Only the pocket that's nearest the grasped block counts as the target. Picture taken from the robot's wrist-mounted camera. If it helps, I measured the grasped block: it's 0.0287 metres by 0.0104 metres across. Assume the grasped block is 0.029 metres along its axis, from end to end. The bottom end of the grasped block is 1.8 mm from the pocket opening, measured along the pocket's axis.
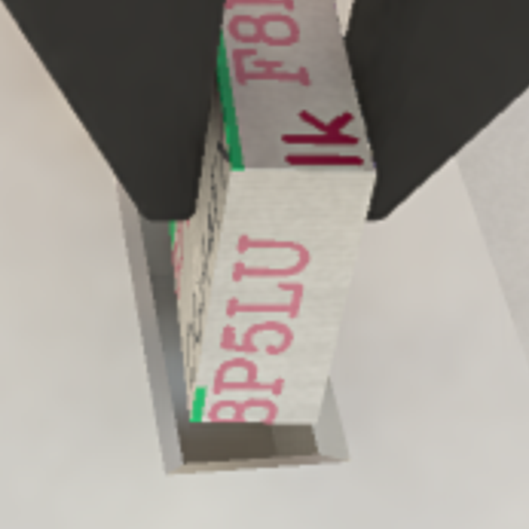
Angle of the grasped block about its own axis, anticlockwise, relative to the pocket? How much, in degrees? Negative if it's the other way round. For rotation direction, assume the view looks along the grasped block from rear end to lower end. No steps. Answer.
-5
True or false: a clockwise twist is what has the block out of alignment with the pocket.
True
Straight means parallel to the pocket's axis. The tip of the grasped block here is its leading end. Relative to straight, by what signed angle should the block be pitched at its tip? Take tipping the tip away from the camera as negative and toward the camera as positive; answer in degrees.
-6°
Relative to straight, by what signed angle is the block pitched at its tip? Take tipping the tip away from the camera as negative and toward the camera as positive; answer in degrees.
+6°
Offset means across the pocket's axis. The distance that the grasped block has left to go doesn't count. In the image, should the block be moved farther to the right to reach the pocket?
No
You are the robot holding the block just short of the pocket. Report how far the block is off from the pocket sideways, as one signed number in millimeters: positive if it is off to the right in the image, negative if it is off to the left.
+0.9 mm
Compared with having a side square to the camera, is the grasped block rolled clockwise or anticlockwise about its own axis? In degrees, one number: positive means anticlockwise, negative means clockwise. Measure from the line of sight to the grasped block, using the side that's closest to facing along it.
14
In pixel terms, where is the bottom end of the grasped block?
(234, 290)
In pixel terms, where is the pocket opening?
(222, 298)
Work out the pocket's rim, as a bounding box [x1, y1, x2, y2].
[134, 165, 322, 452]
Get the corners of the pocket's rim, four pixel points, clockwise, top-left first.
(134, 173), (254, 165), (322, 442), (185, 452)
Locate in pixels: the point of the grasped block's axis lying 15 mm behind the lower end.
(255, 170)
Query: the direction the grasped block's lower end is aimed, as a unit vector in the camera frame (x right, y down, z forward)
[-0.03, 0.77, 0.63]
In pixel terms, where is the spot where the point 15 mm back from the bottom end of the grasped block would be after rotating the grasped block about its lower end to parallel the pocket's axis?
(253, 184)
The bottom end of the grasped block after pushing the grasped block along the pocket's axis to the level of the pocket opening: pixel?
(232, 302)
